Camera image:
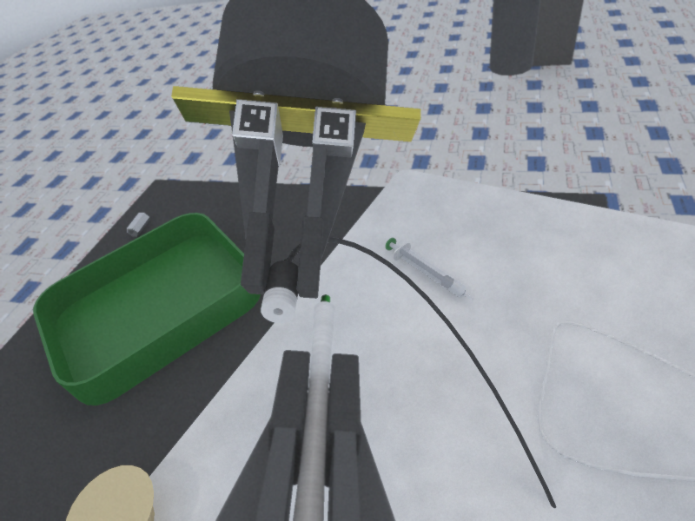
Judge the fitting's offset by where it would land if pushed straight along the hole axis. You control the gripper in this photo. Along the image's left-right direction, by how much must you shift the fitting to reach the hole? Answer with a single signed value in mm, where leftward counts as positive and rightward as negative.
+17.6 mm

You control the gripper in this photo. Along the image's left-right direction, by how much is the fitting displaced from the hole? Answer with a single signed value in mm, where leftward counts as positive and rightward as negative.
-17.6 mm

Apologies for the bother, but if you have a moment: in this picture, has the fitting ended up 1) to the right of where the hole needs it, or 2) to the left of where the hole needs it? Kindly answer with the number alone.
1

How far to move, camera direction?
12.8 mm away from the camera.

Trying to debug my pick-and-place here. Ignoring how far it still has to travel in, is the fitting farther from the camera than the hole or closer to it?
Closer

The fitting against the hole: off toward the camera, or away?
toward the camera
